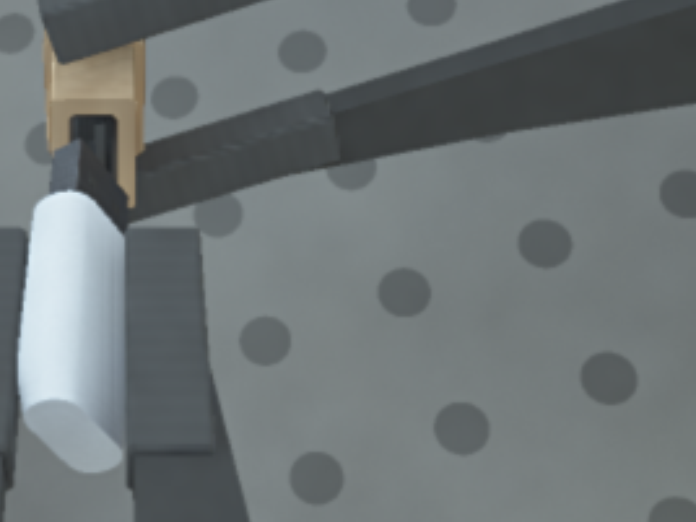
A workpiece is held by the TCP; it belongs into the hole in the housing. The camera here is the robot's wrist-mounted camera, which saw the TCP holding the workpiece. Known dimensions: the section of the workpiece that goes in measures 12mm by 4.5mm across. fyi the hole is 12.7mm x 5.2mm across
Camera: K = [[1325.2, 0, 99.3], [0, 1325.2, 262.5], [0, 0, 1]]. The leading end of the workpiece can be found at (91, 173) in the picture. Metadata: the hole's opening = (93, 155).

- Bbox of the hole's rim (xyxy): [73, 118, 113, 191]
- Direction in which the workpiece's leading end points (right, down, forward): [0.04, -0.70, 0.72]
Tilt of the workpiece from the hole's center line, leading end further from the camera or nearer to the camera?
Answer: Nearer
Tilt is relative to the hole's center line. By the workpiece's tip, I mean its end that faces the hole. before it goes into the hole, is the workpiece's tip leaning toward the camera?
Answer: yes
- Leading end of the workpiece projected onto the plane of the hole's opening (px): (92, 138)
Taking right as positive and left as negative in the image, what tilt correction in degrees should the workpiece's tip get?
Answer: -2°
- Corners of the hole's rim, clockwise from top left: (73, 118), (112, 118), (113, 191), (76, 191)
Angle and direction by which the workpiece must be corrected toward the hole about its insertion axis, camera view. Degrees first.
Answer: 32° clockwise
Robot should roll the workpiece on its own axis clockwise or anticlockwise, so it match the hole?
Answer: clockwise
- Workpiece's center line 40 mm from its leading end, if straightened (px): (86, 400)
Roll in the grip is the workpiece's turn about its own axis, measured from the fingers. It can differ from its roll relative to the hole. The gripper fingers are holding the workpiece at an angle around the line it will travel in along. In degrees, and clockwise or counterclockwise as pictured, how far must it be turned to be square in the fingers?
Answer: 32 degrees, clockwise
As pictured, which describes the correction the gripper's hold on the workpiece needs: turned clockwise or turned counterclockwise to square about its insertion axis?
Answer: It needs to be turned clockwise.
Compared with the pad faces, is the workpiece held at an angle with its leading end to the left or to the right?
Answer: Right
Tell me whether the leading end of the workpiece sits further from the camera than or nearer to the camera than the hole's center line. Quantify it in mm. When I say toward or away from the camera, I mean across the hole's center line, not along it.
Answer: Nearer, 3.0 mm
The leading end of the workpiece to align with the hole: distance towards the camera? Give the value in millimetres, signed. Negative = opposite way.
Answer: -3.0
